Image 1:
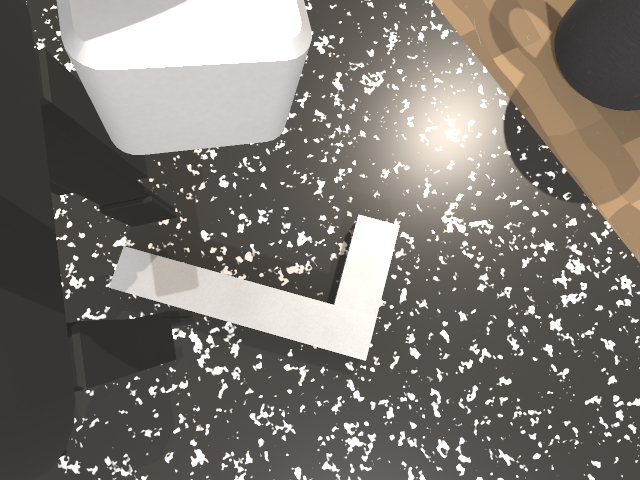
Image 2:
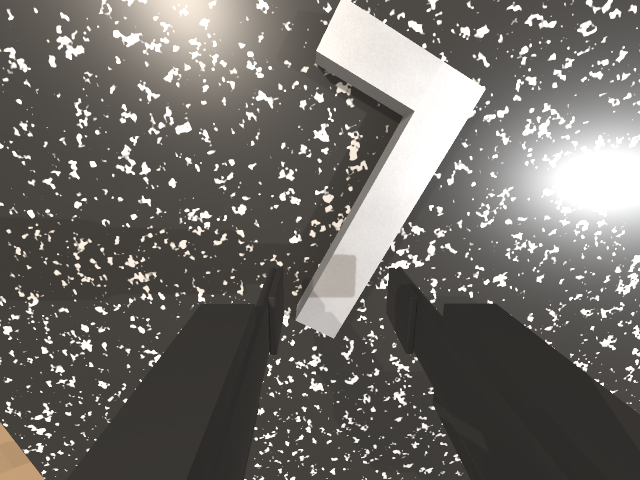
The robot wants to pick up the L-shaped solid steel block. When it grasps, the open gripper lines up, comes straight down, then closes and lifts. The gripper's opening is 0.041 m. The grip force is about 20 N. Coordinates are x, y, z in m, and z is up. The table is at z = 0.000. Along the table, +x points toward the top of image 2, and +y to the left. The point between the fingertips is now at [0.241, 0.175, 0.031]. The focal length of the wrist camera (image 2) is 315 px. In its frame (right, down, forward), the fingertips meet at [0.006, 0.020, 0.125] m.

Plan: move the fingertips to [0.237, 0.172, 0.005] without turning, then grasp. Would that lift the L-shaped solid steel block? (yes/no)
yes

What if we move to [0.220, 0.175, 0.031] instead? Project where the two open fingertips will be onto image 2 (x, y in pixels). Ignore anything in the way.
[285, 338] and [384, 338]

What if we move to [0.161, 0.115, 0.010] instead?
[406, 415] and [483, 414]
